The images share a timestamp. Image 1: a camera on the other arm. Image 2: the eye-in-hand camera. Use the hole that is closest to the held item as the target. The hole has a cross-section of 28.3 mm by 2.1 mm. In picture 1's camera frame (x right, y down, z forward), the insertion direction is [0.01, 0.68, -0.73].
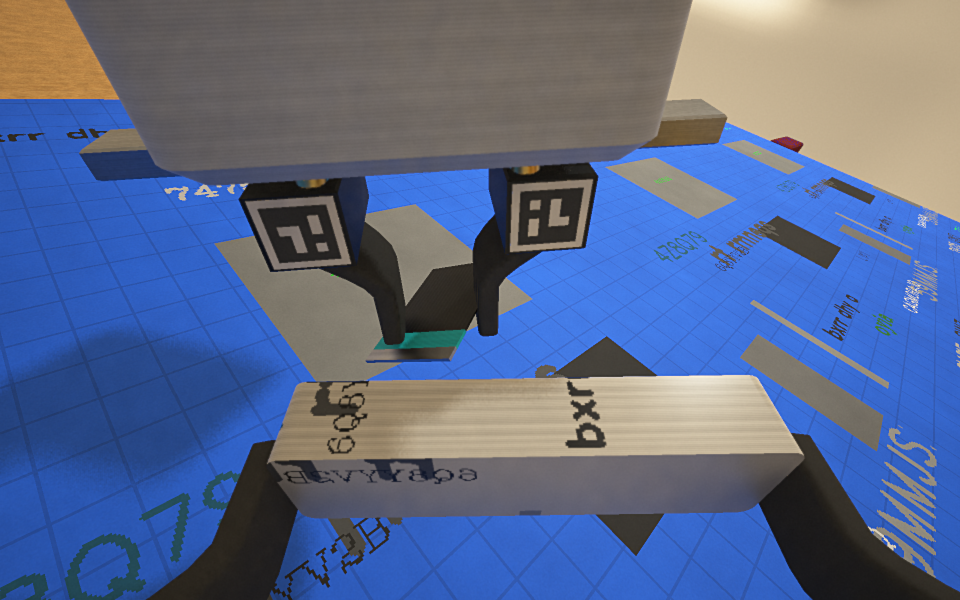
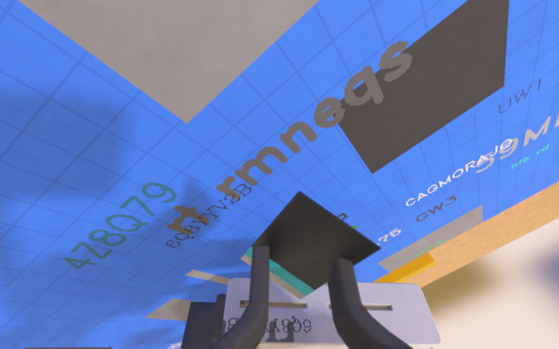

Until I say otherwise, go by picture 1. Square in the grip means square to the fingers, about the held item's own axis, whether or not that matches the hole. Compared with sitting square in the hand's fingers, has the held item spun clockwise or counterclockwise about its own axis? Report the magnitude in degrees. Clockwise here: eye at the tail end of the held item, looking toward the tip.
Clockwise, 23°
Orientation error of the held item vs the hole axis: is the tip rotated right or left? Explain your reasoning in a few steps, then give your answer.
Tip at (405, 360)
30 mm back along its center line: (452, 287)
If it were straight, that would be at (417, 282)
The difference has a component of 35.3 px right
At about 3.35 px/mm, that's 35.3 / 3.35 = 10.5 mm
Its tail end leans asin(10.5 / 30) = 20° that way, so its tip points left
So: Left
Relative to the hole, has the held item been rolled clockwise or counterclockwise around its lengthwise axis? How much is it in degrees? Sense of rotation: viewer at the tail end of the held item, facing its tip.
Clockwise, 23°
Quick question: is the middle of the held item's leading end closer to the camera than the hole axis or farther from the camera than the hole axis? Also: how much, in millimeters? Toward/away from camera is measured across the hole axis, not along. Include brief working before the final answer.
Picture 1: tip at (405, 360), hole at (406, 418)
Picture 2: tip at (271, 278), hole at (273, 304)
Let g be the gap along the axis, d the offset away from picture 1's camera, and s the offset to the right in picture 1
s ≈ -2.1 mm
In picture 1 it looks 13.6 mm out along the axis: 0.85 g - 0.52 d - 0.01 s = 13.6
In picture 2 it looks 7.9 mm out along the axis: 0.3 g + 0.82 d + 0.49 s = 7.9
Solving: g = 18.5 mm, d = 4.1 mm
So: Farther, 4.1 mm
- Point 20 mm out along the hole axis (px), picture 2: (279, 286)
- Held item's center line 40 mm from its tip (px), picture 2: (335, 223)
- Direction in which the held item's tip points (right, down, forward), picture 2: [-0.46, 0.63, 0.62]
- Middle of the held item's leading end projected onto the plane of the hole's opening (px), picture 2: (267, 295)
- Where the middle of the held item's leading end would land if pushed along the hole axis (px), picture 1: (395, 427)
